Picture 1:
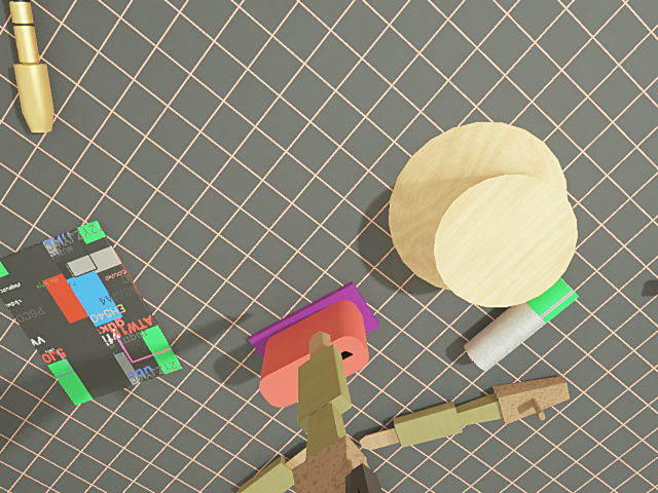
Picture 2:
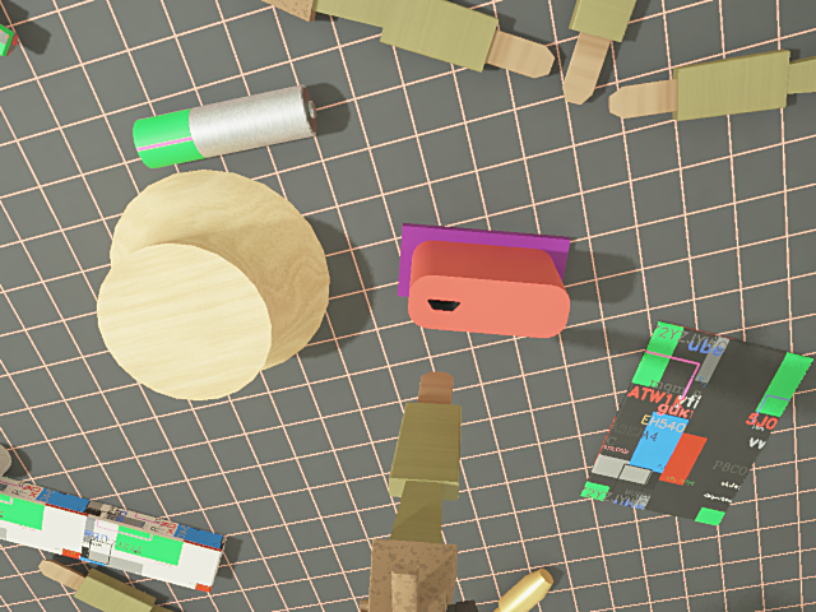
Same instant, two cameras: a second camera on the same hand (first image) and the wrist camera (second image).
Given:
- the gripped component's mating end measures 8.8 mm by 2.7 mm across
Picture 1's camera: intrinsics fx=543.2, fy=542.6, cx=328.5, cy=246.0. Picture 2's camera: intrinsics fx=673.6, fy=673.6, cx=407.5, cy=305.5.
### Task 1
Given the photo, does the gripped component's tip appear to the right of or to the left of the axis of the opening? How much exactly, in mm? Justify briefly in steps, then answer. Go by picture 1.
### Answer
Tip at (317, 334), opening at (340, 357)
Gap along the axis ≈ 8.1 mm
Pushed straight in, it lands at (317, 323)
Its miss has a component of 22.5 px to the left
Scale that way ≈ 2.67 px/mm
Offset = 22.5 / 2.67 = 8.4 mm
So: 8.4 mm left
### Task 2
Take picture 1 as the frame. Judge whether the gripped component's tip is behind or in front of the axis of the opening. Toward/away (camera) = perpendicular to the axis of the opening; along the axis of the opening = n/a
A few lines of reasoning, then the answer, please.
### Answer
Picture 1: tip at (317, 334), opening at (340, 357)
Picture 2: tip at (438, 373), opening at (443, 305)
Let g be the gap along the axis, d the offset away from picture 1's camera, and s the offset to the right in picture 1
s ≈ -8.4 mm
In picture 1 it looks -8.4 mm out along the axis: 0.55 g + 0.83 d + 0.03 s = -8.4
In picture 2 it looks 19.0 mm out along the axis: 0.42 g - 0.74 d - 0.53 s = 19.0
Solving: g = 8.0 mm, d = -15.1 mm
So: In front
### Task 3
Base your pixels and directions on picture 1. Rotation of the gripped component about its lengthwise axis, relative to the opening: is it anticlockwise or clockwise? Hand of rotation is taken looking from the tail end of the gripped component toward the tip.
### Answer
Anticlockwise
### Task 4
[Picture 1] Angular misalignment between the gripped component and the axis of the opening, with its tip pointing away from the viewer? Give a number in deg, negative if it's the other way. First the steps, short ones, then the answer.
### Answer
If it were straight, the gripped component would be seen about 31° from end-on
It's seen about 28° from end-on
Its tail end leans 31 - 28 = 3° toward the viewer, so its tip points away from the viewer
So: +3
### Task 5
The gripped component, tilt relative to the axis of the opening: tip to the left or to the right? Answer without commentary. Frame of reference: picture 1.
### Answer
Left
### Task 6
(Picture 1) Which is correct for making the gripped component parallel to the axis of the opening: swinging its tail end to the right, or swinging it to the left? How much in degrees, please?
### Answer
3 deg left
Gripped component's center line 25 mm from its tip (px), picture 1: (320, 371)
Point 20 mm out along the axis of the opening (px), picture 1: (343, 389)
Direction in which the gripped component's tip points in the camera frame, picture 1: [-0.06, -0.31, 0.95]
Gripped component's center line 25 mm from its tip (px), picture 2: (431, 427)
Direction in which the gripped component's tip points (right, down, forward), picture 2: [0.11, -0.44, 0.89]
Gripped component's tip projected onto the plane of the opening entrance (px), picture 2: (438, 359)
